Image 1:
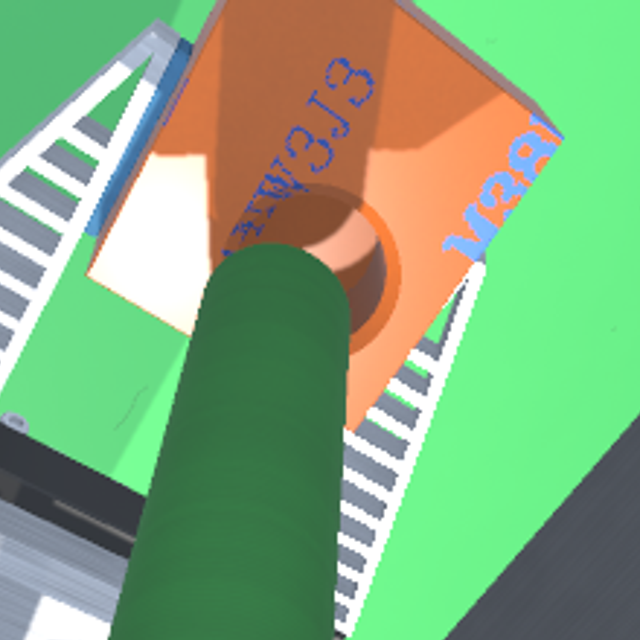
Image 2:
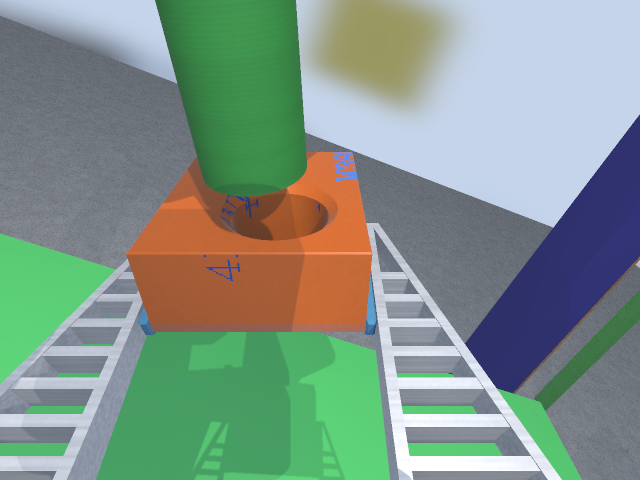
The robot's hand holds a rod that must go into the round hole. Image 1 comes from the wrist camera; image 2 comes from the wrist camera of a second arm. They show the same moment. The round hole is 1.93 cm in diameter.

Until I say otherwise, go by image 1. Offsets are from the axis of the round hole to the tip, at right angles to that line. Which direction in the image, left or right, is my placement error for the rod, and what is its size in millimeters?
Left, 4.7 mm

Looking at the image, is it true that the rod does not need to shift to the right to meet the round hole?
No

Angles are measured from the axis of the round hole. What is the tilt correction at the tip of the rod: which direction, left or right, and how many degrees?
Left, 5°

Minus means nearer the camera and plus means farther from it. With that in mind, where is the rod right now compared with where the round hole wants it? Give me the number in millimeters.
+0.9 mm

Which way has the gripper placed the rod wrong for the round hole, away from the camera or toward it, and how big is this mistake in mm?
Away from the camera, 0.9 mm.

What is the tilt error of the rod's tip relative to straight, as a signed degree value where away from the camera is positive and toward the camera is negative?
-4°
